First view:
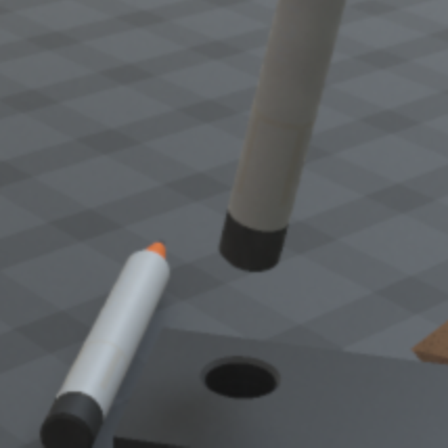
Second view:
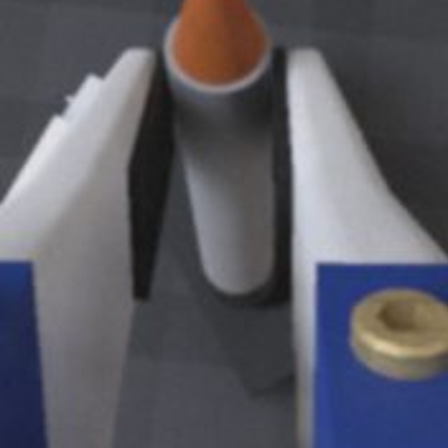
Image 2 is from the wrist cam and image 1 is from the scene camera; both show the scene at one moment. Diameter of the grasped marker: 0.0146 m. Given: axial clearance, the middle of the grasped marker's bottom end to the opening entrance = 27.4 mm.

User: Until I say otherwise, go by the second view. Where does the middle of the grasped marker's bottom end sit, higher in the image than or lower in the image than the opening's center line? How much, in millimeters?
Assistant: 4.4 mm lower
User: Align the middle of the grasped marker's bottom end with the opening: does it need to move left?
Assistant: No
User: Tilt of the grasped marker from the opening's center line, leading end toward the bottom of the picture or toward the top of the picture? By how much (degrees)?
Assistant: 11° down
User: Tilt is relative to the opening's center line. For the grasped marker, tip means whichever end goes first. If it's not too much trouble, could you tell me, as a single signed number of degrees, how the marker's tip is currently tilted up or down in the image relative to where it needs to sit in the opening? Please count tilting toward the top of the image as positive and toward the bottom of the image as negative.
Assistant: -11°
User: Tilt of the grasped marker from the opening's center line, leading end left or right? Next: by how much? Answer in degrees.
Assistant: 0°
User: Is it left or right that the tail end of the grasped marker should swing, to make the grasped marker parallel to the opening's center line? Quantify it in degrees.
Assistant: 0°
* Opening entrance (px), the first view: (240, 377)
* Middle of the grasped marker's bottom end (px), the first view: (248, 256)
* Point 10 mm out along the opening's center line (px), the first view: (242, 338)
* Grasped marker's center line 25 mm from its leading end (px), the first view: (270, 165)
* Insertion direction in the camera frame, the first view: [-0.05, 0.96, 0.28]
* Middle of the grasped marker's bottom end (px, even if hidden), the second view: (239, 276)
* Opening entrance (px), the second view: (266, 271)
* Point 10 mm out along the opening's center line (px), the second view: (266, 266)
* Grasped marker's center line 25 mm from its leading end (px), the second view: (235, 236)
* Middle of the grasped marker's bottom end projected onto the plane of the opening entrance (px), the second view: (241, 289)
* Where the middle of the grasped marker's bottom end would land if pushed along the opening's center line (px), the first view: (242, 360)
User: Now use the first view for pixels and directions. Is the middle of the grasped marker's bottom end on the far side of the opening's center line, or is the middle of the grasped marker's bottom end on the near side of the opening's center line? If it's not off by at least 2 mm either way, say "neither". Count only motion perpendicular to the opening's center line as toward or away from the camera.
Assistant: Far side
